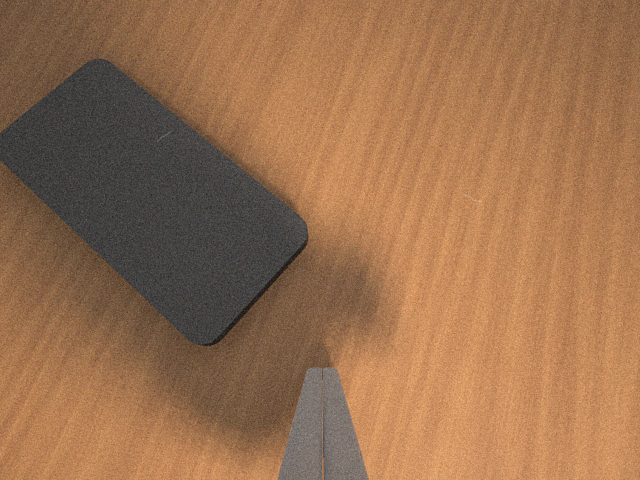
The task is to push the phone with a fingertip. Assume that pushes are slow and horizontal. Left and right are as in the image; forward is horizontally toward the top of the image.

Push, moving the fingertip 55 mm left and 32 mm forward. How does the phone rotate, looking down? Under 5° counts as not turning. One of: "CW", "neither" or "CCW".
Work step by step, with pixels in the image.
The push goes from (322, 372) to (188, 291).
In the image, it goes mostly left.
The center of mass is at (148, 189).
The push's line passes below the center of mass.
Pushing left, below the center of mass, turns it clockwise.
Answer: CW
